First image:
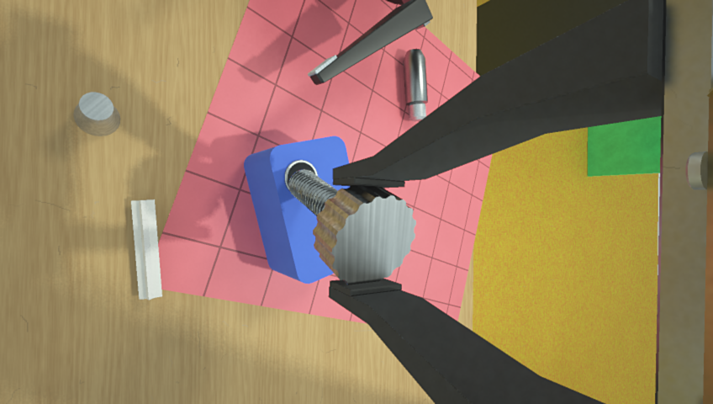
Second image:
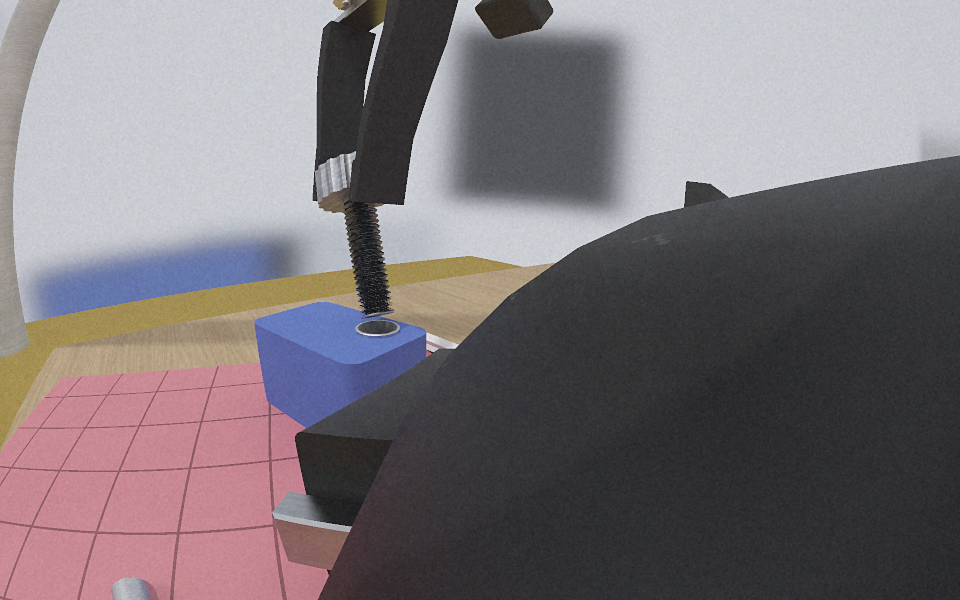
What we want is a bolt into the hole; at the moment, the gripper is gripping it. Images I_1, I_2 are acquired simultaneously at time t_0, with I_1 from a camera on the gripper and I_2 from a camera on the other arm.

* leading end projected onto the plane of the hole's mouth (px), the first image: [298, 183]
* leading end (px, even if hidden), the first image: [301, 183]
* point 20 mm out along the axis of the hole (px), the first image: [320, 175]
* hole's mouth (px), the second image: [377, 326]

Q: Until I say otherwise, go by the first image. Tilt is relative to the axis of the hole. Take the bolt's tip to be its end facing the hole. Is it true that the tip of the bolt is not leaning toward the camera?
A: Yes

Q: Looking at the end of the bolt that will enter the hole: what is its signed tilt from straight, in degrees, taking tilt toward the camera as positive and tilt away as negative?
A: -4°
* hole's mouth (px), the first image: [302, 178]

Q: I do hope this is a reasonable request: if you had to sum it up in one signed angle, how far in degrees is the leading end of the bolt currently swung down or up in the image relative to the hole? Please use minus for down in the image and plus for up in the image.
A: +21°

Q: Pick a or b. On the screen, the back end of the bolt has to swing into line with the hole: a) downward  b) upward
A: b
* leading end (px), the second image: [378, 315]
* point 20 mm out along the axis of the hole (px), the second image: [376, 282]
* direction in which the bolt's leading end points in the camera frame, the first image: [-0.52, -0.36, 0.77]

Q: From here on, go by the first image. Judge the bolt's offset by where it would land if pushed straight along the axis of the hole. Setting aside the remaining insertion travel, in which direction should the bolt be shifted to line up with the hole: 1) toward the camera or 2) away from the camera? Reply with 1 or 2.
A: 2

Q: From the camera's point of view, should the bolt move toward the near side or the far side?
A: Toward the far side.
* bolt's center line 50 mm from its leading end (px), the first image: [349, 221]
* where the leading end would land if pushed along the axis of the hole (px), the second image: [378, 324]

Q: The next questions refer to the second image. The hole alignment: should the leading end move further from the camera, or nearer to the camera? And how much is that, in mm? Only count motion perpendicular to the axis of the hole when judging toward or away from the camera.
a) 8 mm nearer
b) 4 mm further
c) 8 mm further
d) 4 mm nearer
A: d

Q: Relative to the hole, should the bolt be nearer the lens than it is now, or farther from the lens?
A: Nearer
